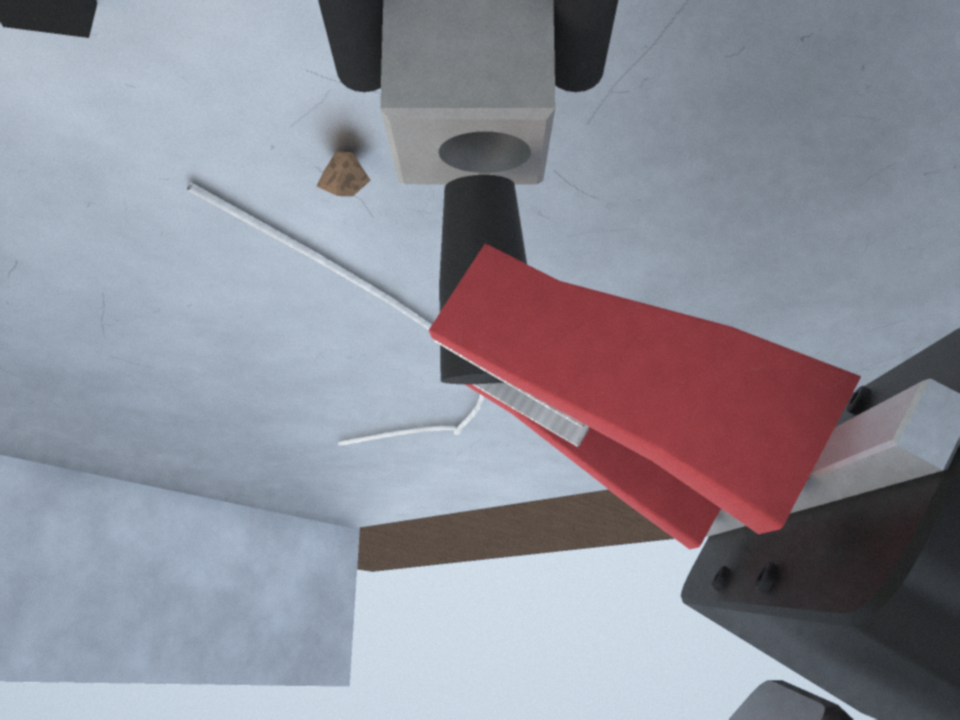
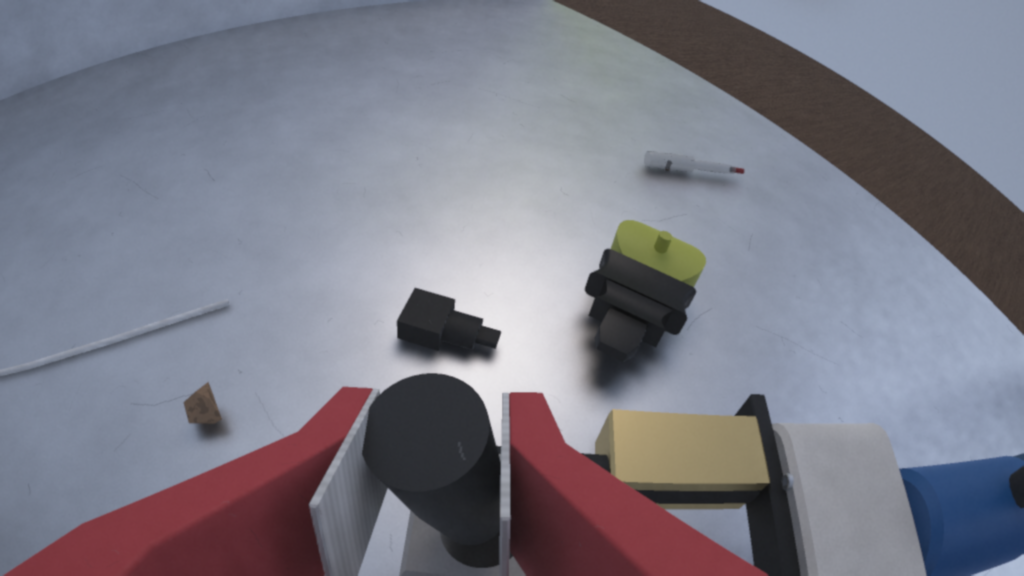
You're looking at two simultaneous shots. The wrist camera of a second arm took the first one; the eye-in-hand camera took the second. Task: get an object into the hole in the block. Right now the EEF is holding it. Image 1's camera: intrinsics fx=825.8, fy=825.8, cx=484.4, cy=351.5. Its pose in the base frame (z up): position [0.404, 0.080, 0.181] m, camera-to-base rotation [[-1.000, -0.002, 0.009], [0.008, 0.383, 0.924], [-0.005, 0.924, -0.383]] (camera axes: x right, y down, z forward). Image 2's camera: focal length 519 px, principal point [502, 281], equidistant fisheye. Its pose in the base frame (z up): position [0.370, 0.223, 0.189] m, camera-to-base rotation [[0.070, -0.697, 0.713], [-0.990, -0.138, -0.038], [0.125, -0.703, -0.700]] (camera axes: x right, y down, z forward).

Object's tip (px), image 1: [479, 187]
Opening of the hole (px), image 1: [484, 153]
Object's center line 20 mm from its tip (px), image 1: [484, 285]
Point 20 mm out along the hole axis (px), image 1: [484, 249]
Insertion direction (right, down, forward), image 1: [0.00, -0.98, 0.21]
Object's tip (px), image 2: [471, 512]
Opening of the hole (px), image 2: [482, 527]
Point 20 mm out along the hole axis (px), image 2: [473, 492]
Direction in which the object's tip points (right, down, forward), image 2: [0.13, 0.68, 0.72]
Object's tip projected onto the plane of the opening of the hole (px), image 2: [474, 522]
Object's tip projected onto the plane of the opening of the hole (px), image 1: [479, 157]
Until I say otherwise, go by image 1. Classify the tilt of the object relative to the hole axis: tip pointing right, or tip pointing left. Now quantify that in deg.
2.8° left
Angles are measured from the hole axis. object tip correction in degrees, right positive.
2.8
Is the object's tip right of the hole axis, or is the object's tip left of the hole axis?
Left
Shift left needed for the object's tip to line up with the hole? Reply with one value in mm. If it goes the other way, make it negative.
-1.0
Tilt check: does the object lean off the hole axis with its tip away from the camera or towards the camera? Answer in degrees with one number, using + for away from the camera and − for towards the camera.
-4.1
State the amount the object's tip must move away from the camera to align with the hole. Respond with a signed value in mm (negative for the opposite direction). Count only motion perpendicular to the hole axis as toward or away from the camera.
-1.8
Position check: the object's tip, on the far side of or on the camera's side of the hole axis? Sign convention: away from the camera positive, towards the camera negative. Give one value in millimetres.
1.8
